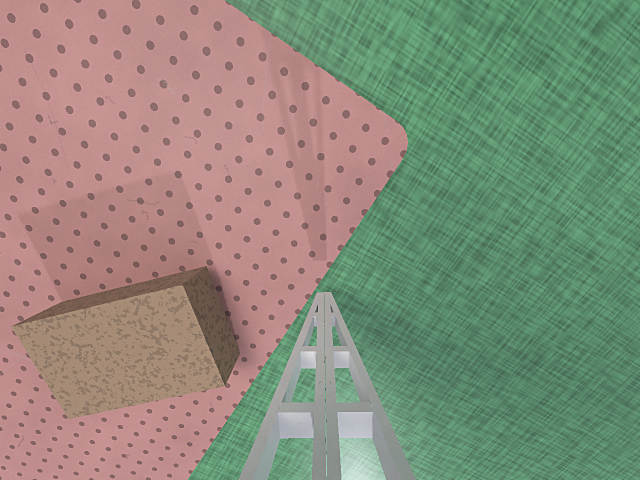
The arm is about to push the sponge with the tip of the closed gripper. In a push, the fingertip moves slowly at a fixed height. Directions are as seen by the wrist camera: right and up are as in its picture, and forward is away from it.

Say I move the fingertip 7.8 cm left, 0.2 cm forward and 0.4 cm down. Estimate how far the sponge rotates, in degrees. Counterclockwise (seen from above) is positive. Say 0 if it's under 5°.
10
